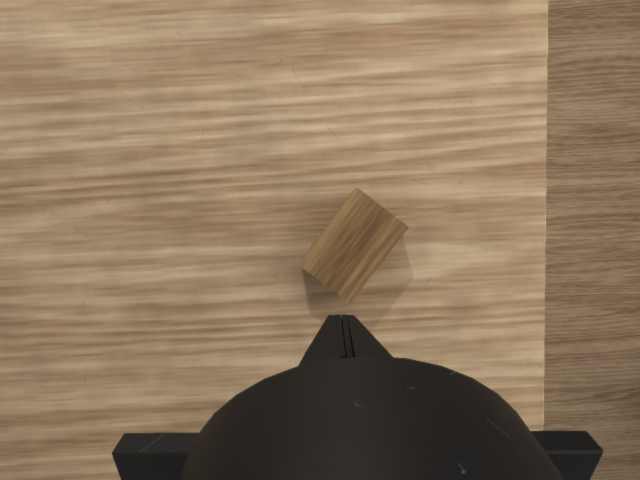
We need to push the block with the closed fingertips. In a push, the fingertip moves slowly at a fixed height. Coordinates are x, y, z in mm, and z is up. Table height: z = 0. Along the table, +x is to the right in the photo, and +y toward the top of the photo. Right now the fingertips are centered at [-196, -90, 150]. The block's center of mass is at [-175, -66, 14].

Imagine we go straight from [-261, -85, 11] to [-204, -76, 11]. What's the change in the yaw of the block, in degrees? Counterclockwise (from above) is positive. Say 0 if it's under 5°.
6
